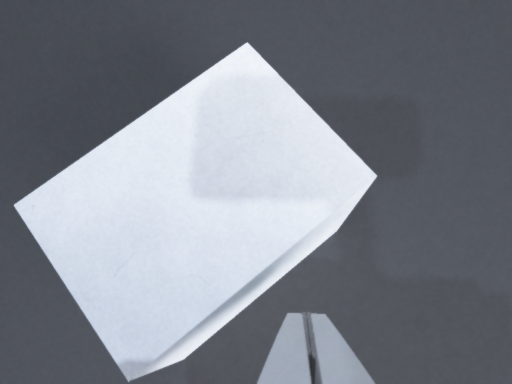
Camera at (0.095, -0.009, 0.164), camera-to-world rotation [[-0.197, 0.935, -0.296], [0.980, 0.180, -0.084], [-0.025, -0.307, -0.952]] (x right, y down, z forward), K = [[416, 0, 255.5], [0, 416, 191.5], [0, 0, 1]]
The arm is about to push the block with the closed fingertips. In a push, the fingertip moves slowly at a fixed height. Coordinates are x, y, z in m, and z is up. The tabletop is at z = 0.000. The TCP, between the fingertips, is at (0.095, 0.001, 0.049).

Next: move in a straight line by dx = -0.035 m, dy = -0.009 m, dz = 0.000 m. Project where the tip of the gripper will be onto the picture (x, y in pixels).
(293, 201)

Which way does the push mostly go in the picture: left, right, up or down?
up

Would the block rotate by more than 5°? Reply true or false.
true

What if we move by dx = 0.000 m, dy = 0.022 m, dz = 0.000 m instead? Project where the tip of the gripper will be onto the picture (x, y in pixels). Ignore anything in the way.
(388, 349)
